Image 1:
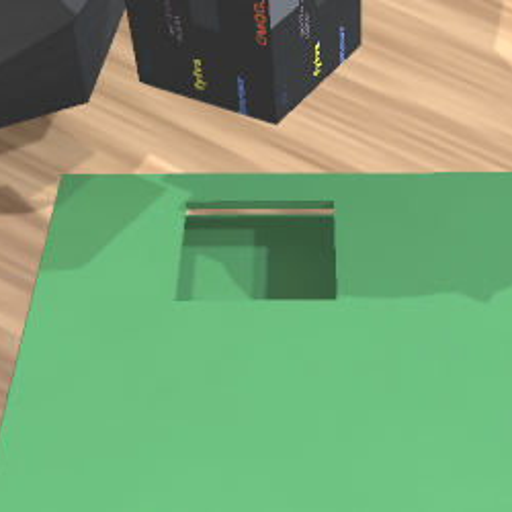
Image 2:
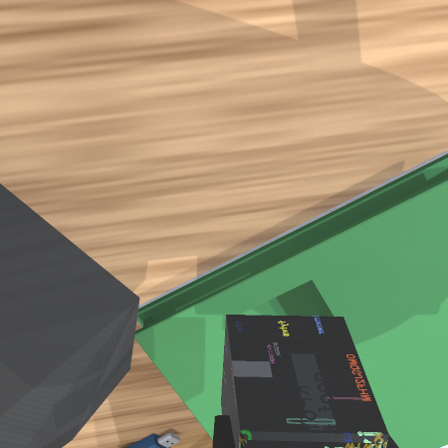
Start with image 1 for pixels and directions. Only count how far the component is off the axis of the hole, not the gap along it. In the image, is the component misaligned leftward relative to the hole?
No
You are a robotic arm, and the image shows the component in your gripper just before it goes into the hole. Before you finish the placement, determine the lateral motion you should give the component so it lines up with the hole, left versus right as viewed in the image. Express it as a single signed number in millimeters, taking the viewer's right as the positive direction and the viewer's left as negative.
-0.8 mm
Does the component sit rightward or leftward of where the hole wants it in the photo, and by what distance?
Rightward, 0.8 mm
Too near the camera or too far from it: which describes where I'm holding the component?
Too far from it.
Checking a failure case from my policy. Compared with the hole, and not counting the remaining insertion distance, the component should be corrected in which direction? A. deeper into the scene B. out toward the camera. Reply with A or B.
B
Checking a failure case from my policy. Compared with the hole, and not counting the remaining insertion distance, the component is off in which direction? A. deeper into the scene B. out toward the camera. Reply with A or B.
A
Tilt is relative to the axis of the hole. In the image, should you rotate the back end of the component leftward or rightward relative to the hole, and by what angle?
Rightward, 2°
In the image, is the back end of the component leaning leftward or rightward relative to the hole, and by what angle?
Leftward, 2°
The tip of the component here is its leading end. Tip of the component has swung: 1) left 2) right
2
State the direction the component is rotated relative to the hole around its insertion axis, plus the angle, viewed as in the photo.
clockwise, 31°
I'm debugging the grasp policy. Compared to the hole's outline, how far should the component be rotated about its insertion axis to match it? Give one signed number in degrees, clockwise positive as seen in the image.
-31°
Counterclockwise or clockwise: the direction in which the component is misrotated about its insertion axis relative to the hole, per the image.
clockwise
